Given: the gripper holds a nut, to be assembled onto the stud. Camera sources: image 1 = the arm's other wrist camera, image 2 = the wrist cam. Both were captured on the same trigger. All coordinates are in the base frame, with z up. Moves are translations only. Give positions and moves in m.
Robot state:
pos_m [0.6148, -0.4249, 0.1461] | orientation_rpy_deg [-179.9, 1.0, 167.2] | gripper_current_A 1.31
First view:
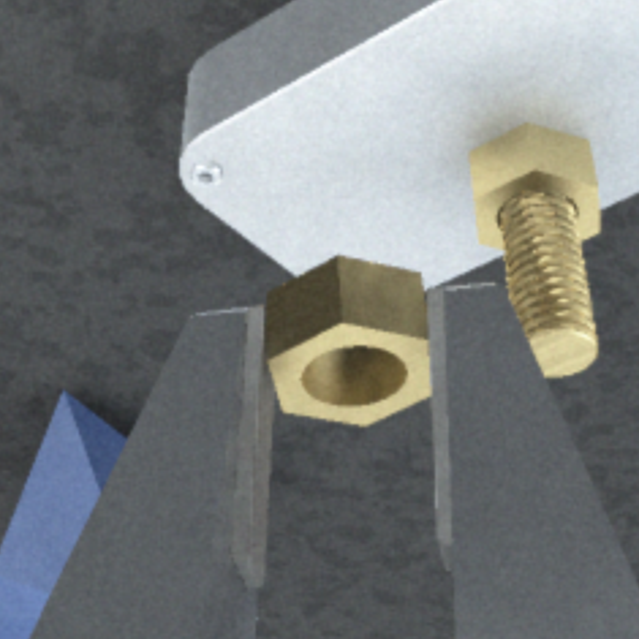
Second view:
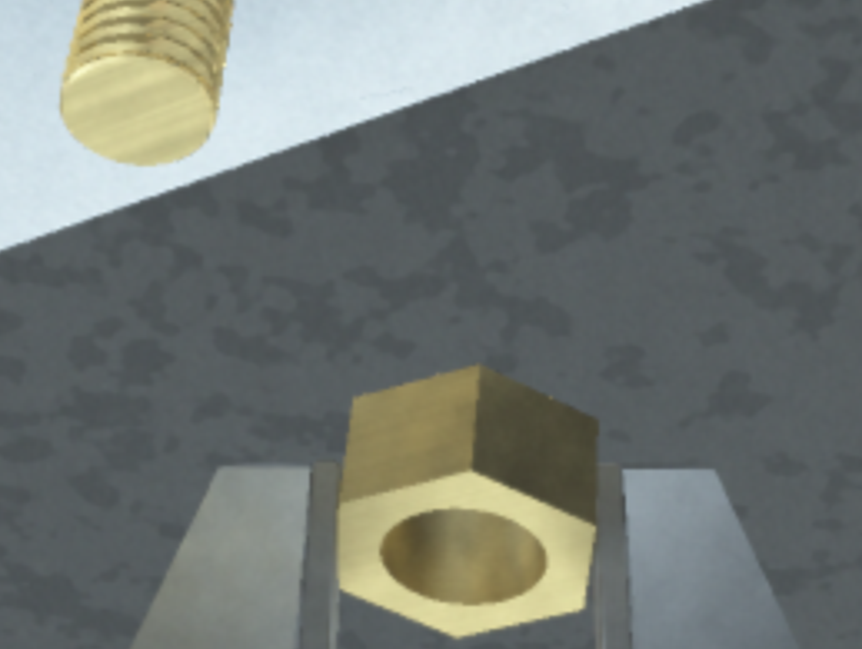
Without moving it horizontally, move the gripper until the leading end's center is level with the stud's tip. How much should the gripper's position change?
[0.0000, 0.0000, -0.0069]

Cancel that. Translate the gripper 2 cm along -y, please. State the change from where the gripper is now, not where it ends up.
[0.0000, -0.0200, 0.0000]
